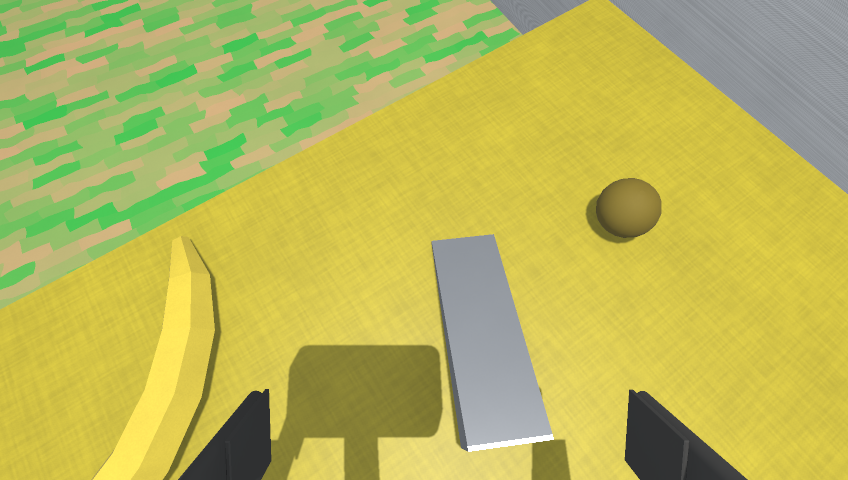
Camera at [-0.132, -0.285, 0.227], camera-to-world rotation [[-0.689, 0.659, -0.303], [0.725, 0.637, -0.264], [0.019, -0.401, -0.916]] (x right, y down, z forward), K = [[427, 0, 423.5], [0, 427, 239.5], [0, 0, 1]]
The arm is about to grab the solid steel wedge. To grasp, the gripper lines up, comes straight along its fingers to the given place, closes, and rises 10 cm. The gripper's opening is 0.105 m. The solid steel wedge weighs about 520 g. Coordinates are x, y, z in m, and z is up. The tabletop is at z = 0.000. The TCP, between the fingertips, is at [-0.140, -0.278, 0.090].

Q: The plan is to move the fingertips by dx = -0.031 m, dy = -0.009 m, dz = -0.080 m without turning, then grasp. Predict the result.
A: It's held firmly, and lifts cleanly.

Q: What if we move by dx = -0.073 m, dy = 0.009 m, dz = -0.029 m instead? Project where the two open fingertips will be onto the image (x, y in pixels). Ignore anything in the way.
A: [452, 299] and [711, 300]

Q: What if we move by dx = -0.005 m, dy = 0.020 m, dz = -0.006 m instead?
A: [332, 460] and [682, 459]

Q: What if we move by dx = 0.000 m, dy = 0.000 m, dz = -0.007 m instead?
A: [277, 425] and [616, 424]
